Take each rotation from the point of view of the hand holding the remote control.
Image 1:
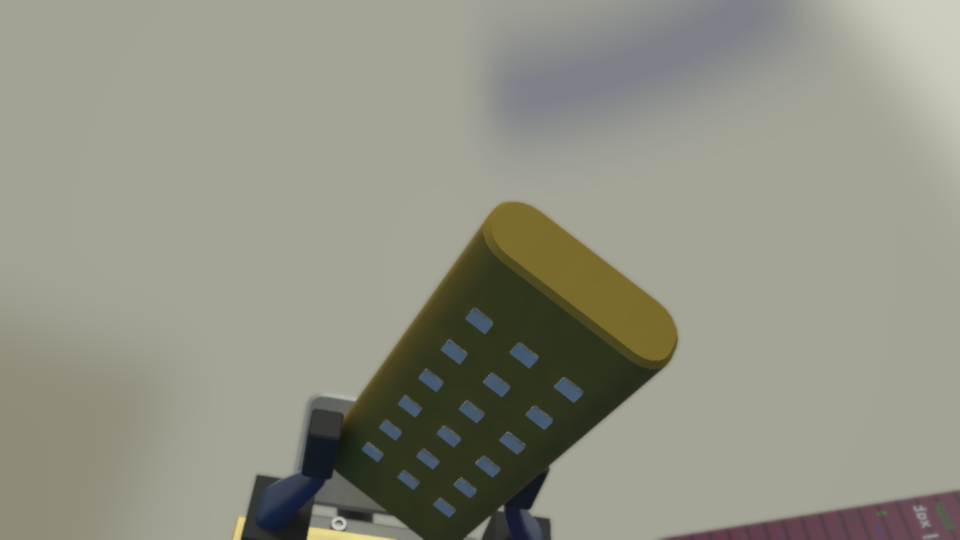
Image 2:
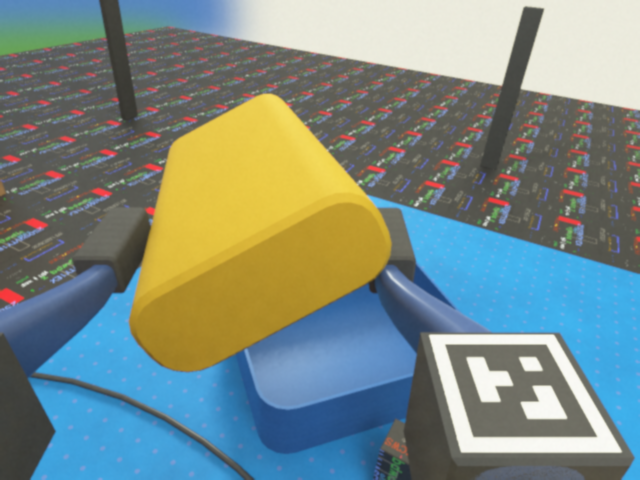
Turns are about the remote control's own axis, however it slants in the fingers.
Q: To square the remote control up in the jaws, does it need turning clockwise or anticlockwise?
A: Clockwise

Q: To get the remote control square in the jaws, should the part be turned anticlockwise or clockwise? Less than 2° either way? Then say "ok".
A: Clockwise

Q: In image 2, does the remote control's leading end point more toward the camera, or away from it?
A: Away
